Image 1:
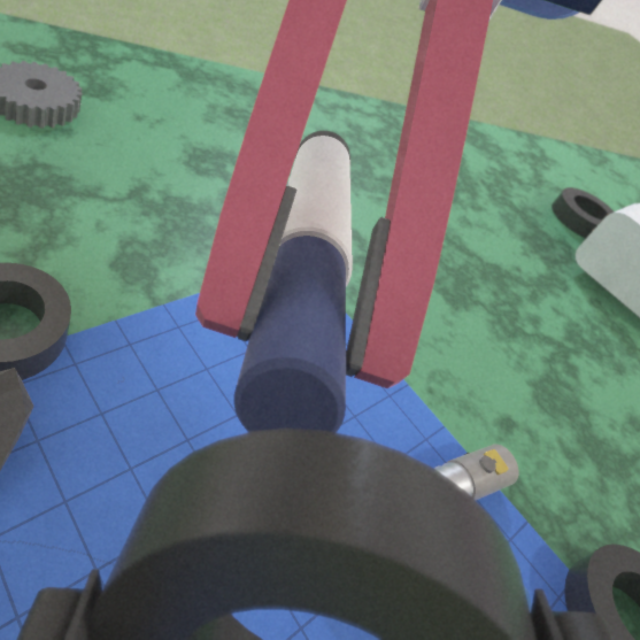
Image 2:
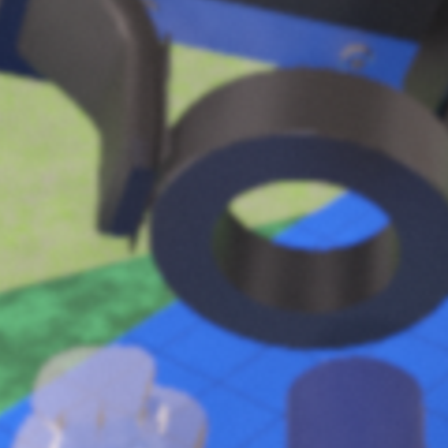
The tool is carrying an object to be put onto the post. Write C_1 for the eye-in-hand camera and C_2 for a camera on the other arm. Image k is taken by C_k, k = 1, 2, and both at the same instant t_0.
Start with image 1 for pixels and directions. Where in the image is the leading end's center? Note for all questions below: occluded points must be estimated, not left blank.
(318, 583)
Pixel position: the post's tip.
(288, 410)
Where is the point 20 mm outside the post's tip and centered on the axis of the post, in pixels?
(270, 537)
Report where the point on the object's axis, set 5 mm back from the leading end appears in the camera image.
(312, 633)
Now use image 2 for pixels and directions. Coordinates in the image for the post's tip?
(355, 392)
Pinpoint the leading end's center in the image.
(305, 250)
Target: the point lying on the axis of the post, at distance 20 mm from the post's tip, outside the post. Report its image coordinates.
(353, 256)
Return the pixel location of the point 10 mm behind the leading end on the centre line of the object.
(311, 191)
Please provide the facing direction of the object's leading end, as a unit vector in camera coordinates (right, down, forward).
[-0.06, 0.74, -0.67]
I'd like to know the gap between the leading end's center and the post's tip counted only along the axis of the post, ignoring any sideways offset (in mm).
22 mm
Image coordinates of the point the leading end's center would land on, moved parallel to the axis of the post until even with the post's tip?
(303, 399)
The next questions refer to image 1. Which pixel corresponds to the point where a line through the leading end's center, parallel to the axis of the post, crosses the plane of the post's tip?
(325, 430)
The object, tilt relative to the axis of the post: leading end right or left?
right
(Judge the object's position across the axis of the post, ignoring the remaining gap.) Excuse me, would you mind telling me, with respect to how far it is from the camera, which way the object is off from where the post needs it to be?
Too far from the camera
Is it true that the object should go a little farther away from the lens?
No
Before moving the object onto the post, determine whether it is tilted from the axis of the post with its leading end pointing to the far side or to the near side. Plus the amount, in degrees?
0 deg
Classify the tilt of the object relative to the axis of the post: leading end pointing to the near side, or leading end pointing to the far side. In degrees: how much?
0 deg
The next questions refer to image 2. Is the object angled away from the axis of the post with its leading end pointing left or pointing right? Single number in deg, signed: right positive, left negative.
-3
